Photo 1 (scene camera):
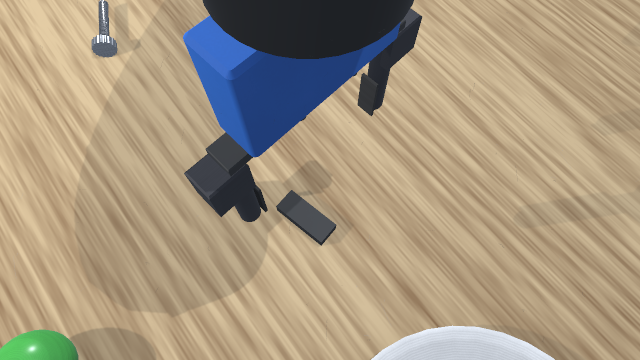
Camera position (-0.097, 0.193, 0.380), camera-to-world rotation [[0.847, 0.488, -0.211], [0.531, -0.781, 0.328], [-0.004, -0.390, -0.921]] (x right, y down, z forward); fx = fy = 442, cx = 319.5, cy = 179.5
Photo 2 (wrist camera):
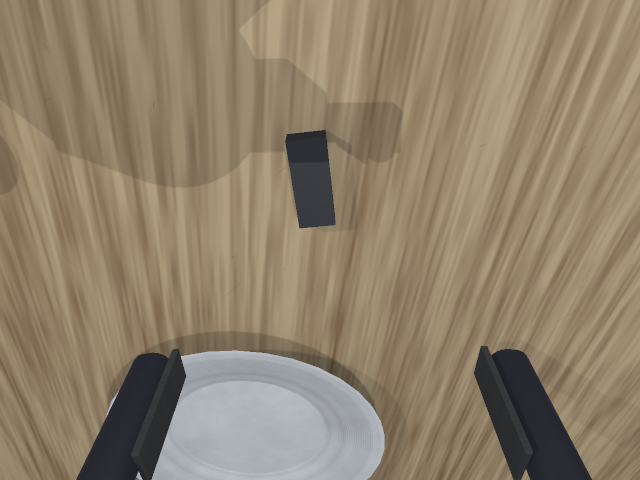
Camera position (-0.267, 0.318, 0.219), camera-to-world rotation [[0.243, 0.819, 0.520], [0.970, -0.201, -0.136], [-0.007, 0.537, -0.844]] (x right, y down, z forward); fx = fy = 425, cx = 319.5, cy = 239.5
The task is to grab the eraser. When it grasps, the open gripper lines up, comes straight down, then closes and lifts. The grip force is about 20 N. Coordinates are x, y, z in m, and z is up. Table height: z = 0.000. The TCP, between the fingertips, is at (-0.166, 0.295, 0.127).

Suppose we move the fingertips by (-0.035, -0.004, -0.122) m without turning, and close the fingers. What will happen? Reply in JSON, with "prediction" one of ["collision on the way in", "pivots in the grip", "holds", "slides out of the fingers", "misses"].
{"prediction": "holds"}
